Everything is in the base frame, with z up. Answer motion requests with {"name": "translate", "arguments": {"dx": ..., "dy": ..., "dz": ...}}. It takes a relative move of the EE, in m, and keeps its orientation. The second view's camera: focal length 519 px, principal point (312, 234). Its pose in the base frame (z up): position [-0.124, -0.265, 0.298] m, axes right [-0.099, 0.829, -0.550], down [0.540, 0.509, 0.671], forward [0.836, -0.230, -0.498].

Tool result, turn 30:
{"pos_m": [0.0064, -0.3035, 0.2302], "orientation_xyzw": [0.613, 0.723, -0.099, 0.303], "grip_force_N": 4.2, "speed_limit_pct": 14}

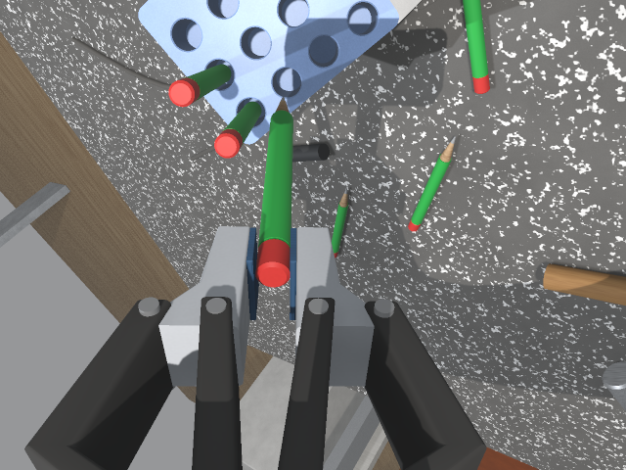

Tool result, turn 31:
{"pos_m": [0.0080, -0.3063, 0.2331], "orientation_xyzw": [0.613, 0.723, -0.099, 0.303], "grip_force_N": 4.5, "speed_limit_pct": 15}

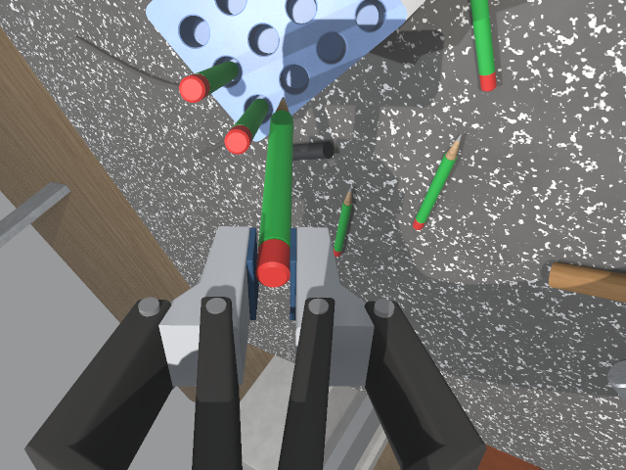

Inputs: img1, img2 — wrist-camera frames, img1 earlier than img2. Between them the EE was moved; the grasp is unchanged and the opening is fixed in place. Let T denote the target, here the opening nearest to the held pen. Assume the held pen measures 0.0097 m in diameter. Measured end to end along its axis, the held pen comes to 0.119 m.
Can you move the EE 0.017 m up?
{"name": "translate", "arguments": {"dx": 0.0000, "dy": 0.0000, "dz": 0.0170}}

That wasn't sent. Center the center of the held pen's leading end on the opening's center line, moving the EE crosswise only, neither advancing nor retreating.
{"name": "translate", "arguments": {"dx": -0.0040, "dy": 0.0015, "dz": -0.0041}}

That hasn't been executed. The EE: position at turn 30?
[0.0064, -0.3035, 0.2302]

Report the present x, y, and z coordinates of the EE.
[0.0080, -0.3063, 0.2331]
